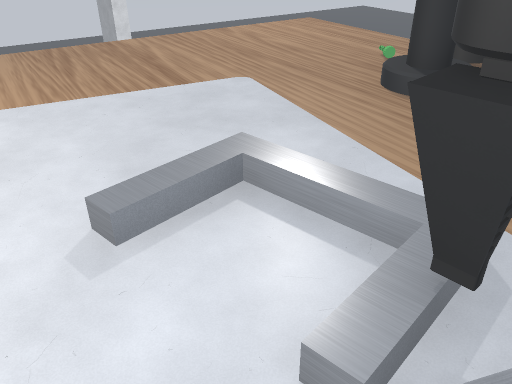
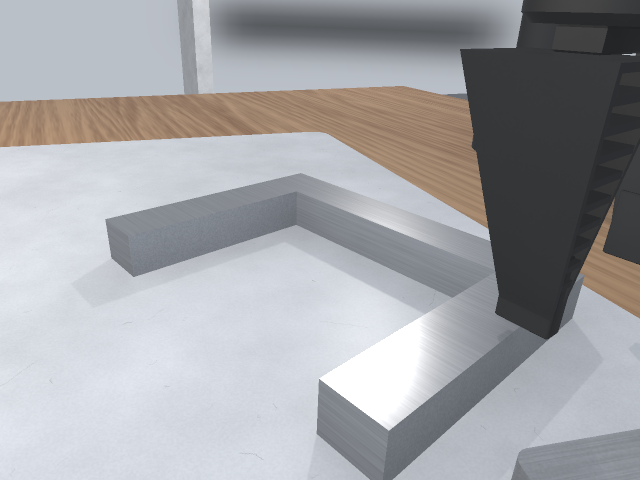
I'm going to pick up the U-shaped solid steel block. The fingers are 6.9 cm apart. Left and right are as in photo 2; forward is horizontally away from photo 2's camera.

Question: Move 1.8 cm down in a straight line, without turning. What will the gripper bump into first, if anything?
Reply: The U-shaped solid steel block
